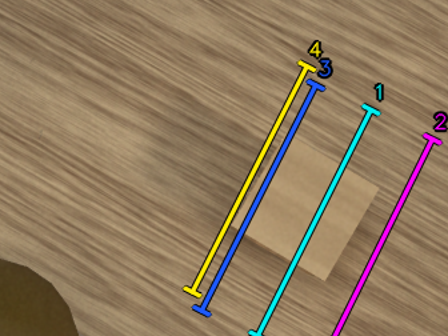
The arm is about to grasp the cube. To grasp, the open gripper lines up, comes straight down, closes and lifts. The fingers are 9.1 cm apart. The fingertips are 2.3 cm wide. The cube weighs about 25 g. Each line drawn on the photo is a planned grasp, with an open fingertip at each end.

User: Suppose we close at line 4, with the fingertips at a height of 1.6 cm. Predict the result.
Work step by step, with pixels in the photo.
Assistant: Open fingertips: (192, 292) and (306, 66)
Way in: clear.
The fingers overlap it by 1.9 cm from their tips.
Width at the pads: 3.5 cm
Once gripped, the pads press on it head-on.
Weight: about 25 g
Center of mass: (297, 209), 1.5 cm horizontally from the middle of where it's gripped
The pads can hold that.
Answer: It's held firmly, and lifts cleanly.
